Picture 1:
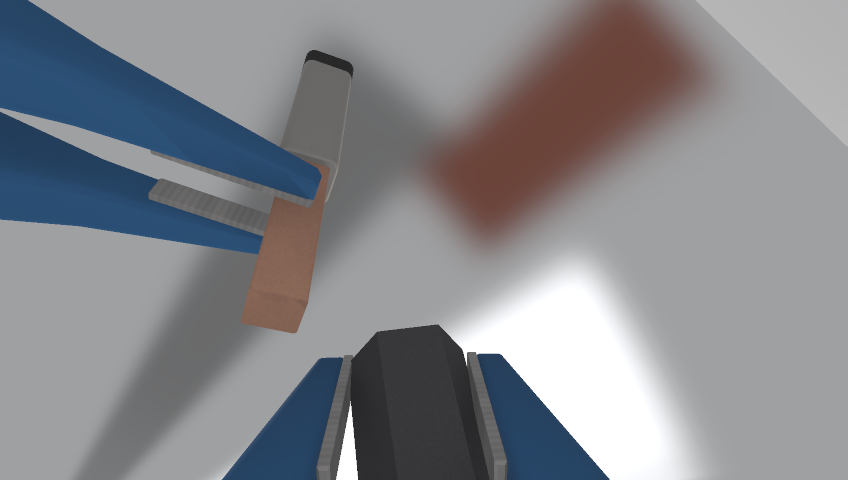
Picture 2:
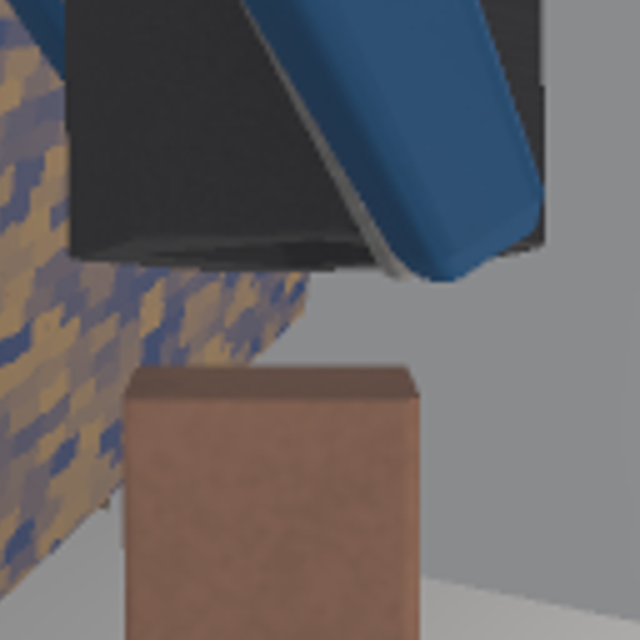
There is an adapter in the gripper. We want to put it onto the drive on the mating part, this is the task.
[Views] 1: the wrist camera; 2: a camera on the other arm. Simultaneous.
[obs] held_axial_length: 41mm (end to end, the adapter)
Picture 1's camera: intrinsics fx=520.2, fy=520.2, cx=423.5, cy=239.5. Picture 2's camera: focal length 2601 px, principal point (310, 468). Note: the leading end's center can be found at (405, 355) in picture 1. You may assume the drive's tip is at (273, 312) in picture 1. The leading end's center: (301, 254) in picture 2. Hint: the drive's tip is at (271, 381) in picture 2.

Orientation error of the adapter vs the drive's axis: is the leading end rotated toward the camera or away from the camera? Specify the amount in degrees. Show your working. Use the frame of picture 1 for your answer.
Leading end at (405, 355)
20 mm back along its center line: (420, 438)
If it were straight, that would be at (406, 437)
The difference has a component of 1.4 px away from the camera
At about 2.31 px/mm, that's 1.4 / 2.31 = 0.6 mm
Its rear end leans asin(0.6 / 20) = 2° that way, so its leading end points toward the camera
Answer: 2 degrees toward

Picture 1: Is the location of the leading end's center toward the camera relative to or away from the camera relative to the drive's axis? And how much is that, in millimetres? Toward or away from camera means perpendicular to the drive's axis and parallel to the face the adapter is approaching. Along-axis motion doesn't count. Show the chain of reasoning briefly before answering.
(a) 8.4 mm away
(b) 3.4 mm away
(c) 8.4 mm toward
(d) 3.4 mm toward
Picture 1: leading end at (405, 355), drive at (273, 312)
Picture 2: leading end at (301, 254), drive at (271, 381)
Let g be the gap along the axis, d the offset away from picture 1's camera, and s the offset to the right in picture 1
s ≈ 30.7 mm
In picture 1 it looks 4.7 mm out along the axis: 0.8 g + 0.6 d - 0.1 s = 4.7
In picture 2 it looks 1.8 mm across the axis (right is positive): 0.98 d - 0.21 s = 1.8
Solving: g = 3.4 mm, d = 8.4 mm
Answer: a

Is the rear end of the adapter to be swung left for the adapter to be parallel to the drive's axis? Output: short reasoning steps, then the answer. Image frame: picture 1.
Leading end at (405, 355)
20 mm back along its center line: (420, 438)
If it were straight, that would be at (406, 437)
The difference has a component of 14.9 px right
At about 4.74 px/mm, that's 14.9 / 4.74 = 3.1 mm
Its rear end leans asin(3.1 / 20) = 9° that way, so its leading end points left
Answer: Yes
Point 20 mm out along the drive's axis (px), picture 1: (255, 394)
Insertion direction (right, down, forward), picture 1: [-0.03, -0.69, 0.72]
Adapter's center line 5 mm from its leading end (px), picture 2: (301, 165)
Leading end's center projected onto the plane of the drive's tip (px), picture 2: (302, 312)
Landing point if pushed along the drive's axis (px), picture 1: (405, 344)

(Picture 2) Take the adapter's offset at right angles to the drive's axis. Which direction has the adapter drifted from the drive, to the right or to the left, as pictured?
It has drifted to the right.
